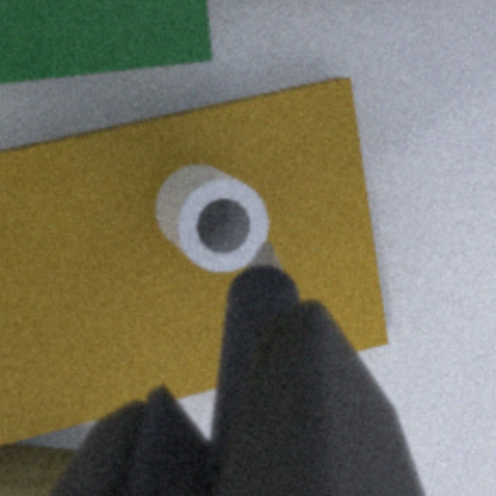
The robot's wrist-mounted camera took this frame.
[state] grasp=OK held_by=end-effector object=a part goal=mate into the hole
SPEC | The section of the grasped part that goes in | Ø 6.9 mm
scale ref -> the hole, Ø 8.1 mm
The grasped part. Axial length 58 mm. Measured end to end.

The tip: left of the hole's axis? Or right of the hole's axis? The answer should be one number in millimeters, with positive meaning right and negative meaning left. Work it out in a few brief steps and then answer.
Tip at [266, 245], hole at [223, 226]
Gap along the axis ≈ 21.7 mm
Pushed straight in, it lands at [227, 218]
Its miss has a component of 3.6 px right
Scale that way ≈ 6.65 px/mm
Offset = 3.6 / 6.65 = 0.5 mm
=> 0.5

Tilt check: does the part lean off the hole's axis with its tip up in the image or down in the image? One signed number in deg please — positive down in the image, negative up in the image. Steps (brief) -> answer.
Tip at [266, 245]
20 mm back along its center line: [262, 311]
If it were straight, that would be at [312, 276]
The difference has a component of 34.4 px down in the image
At about 8.51 px/mm, that's 34.4 / 8.51 = 4.0 mm
Its tail end leans asin(4.0 / 20) = 12° that way, so its tip points up in the image
=> -12

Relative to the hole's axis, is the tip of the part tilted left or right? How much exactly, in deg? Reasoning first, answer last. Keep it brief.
Tip at [266, 245]
20 mm back along its center line: [262, 311]
If it were straight, that would be at [312, 276]
The difference has a component of 47.1 px left
At about 8.31 px/mm, that's 47.1 / 8.31 = 5.7 mm
Its tail end leans asin(5.7 / 20) = 17° that way, so its tip points right
=> right, 17°
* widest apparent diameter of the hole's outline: 56 px
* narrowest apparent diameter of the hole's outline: 53 px
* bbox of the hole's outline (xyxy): [196, 198, 250, 253]
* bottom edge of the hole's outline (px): [224, 253]
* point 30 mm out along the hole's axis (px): [280, 266]
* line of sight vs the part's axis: 22°
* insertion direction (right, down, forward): [-0.27, -0.34, 0.90]
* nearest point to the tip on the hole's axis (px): [262, 253]
